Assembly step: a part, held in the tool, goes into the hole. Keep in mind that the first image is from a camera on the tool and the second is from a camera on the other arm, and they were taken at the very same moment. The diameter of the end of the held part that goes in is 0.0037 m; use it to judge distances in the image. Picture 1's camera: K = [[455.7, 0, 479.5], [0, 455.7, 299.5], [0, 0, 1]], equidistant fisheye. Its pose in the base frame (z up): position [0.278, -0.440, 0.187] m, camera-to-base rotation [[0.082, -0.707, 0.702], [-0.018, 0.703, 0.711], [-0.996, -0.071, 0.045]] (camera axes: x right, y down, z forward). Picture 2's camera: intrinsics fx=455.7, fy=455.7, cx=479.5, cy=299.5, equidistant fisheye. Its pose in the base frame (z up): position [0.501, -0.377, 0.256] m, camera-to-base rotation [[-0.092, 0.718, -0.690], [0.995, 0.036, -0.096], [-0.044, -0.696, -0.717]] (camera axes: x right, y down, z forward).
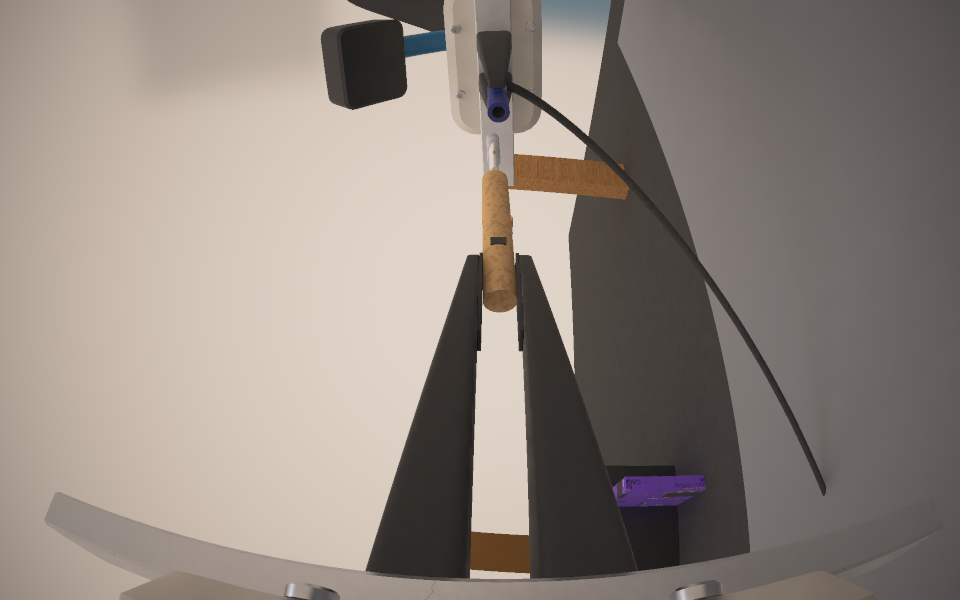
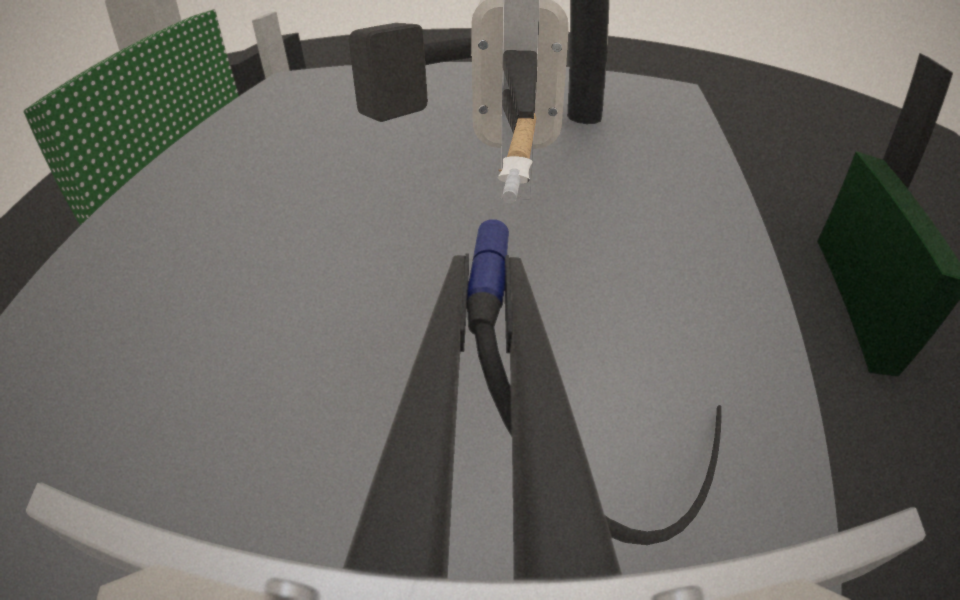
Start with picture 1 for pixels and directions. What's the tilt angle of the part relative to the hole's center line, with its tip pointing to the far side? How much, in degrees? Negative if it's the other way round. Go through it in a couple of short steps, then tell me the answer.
Tip at [492, 138]
50 mm back along its center line: [498, 250]
If it were straight, that would be at [495, 238]
The difference has a component of 12.1 px to the far side
At about 3.68 px/mm, that's 12.1 / 3.68 = 3.3 mm
Its rear end leans asin(3.3 / 50) = 4° that way, so its tip points to the near side
Answer: -4
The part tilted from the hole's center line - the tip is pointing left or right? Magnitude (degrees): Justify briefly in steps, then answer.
Tip at [492, 138]
50 mm back along its center line: [498, 250]
If it were straight, that would be at [495, 238]
The difference has a component of 2.2 px right
At about 4.71 px/mm, that's 2.2 / 4.71 = 0.5 mm
Its rear end leans asin(0.5 / 50) = 1° that way, so its tip points left
Answer: left, 1°
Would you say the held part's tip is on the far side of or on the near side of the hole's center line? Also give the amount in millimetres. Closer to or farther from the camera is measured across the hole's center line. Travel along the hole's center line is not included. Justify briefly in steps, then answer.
Picture 1: tip at [492, 138], hole at [498, 112]
Picture 2: tip at [509, 197], hole at [493, 232]
Let g be the gap along the axis, d the offset away from picture 1's camera, and s the offset to the right in picture 1
s ≈ -2.2 mm
In picture 1 it looks 7.7 mm out along the axis: 0.37 g + 0.93 d + 0.02 s = 7.7
In picture 2 it looks 9.4 mm out along the axis: 0.56 g + 0.04 d - 0.83 s = 9.4
Solving: g = 13.3 mm, d = 3.0 mm
Answer: far side, 3.0 mm
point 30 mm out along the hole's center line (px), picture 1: [501, 153]
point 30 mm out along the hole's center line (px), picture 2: [500, 175]
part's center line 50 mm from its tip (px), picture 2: [524, 130]
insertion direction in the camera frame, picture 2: [-0.10, 0.67, -0.74]
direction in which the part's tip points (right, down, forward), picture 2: [-0.16, 0.65, -0.74]
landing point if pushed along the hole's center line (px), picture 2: [506, 225]
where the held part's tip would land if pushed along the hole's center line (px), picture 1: [492, 121]
